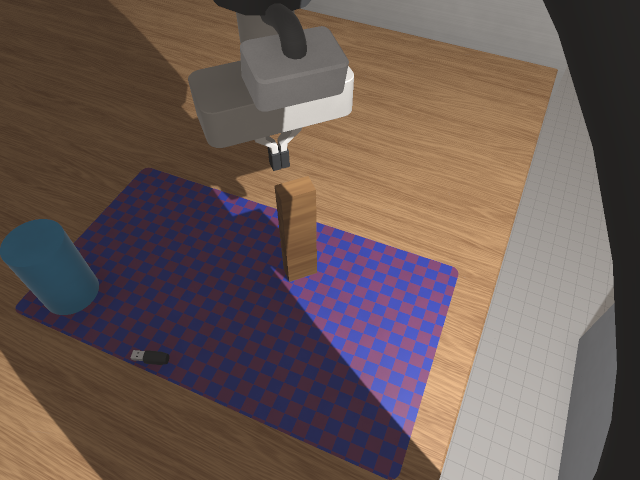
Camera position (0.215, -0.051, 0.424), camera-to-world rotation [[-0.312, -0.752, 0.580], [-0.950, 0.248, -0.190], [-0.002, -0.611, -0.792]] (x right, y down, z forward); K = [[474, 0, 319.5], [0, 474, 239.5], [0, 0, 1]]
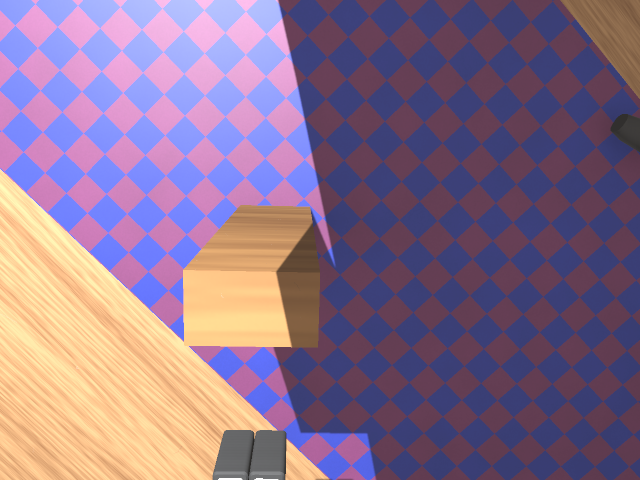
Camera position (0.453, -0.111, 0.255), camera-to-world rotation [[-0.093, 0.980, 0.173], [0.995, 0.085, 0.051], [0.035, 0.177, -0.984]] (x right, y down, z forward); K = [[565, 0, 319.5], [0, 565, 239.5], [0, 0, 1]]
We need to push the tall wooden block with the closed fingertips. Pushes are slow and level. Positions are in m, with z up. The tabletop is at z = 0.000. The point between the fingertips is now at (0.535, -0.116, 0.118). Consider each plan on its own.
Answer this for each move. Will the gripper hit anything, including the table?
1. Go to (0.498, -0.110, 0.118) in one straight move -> Yes
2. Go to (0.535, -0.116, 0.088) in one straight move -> No
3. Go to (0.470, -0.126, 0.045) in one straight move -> Yes
